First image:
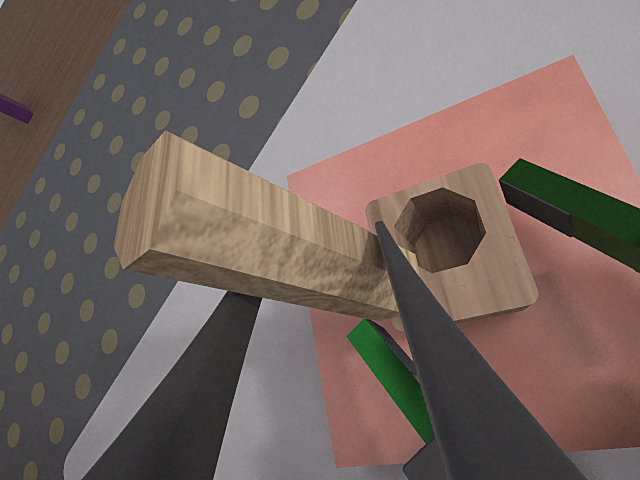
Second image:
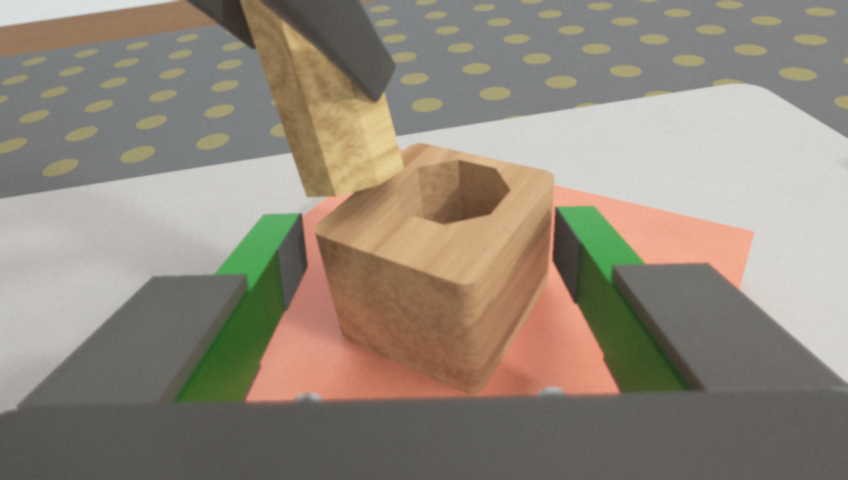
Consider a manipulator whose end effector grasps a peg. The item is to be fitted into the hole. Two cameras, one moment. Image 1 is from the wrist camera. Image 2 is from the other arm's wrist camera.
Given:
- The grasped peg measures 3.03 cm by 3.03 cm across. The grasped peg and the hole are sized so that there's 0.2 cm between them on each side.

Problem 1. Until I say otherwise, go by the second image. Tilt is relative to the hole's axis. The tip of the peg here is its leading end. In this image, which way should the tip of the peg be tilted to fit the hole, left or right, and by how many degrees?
Left, 7 degrees
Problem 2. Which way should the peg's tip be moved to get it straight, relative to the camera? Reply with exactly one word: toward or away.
away
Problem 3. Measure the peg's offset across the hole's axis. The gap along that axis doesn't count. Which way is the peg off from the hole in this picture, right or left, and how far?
Left, 29.6 mm
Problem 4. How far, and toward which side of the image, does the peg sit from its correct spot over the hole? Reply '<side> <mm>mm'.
left 29.6mm
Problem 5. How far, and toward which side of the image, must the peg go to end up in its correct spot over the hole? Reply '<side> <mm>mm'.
right 29.6mm
